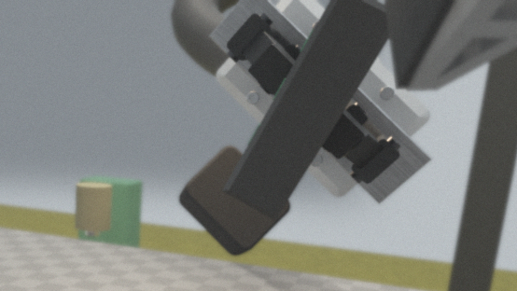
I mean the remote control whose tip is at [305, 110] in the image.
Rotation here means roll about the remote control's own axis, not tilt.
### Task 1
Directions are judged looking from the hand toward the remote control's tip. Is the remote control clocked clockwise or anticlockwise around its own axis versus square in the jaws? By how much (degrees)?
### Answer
clockwise, 15 degrees
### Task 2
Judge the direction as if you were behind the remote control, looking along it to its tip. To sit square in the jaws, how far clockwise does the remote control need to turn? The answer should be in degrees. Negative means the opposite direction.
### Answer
-15
